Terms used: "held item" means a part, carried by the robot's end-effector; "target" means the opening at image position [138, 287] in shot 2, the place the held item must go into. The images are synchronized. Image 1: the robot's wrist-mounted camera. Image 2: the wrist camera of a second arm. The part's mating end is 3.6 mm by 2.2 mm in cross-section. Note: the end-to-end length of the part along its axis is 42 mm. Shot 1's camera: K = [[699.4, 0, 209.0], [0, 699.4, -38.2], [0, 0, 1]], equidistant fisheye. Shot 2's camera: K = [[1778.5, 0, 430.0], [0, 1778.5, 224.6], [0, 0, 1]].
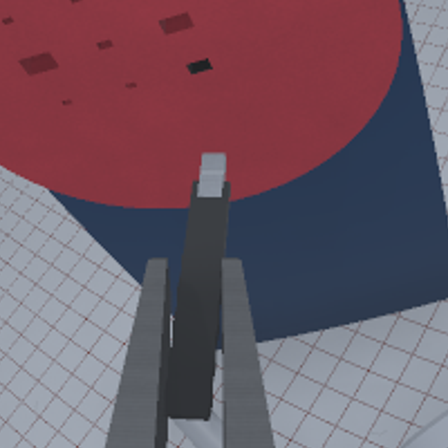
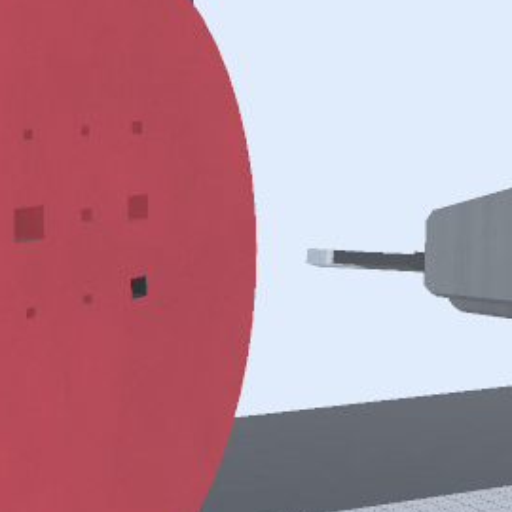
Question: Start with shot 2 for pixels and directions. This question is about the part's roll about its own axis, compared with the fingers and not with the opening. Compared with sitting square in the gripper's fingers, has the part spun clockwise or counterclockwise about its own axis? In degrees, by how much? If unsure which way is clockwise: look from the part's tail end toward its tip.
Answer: Can't tell exactly from this view: somewhere between 17 degrees clockwise and 11 degrees counterclockwise. A closer look or another angle would help.
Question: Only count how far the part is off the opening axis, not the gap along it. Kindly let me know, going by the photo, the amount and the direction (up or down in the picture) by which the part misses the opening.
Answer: Up, 5.6 mm
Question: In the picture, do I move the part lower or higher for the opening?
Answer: Move it lower in the picture.
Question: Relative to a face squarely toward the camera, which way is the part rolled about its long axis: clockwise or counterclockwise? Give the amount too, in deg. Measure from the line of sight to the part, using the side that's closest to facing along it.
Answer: Unclear from this view: somewhere between 26 degrees clockwise and 10 degrees counterclockwise. I'd look again from closer, or from another side.
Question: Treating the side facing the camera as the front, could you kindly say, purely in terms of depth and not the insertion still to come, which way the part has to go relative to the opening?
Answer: Toward the front
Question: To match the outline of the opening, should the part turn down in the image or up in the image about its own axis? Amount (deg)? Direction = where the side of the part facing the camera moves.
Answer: Hard to tell from this view: somewhere between 2 degrees up and 26 degrees down. I'd look again from closer, or from another side.
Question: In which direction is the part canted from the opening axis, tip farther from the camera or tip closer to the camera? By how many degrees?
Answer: 7 degrees farther
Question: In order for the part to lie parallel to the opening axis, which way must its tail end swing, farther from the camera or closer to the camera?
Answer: farther
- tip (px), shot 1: [214, 157]
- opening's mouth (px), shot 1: [199, 66]
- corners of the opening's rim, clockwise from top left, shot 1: [186, 65], [207, 59], [212, 68], [191, 74]
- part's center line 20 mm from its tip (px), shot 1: [202, 270]
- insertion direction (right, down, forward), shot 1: [-0.04, -0.60, 0.80]
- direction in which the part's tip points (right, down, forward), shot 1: [0.09, -0.62, 0.78]
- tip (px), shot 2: [313, 257]
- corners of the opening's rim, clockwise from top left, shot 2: [131, 280], [145, 276], [146, 294], [132, 298]
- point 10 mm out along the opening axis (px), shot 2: [199, 290]
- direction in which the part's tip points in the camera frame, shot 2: [-0.88, -0.04, 0.47]
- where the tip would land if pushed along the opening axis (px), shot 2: [151, 250]
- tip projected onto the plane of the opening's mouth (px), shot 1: [208, 43]
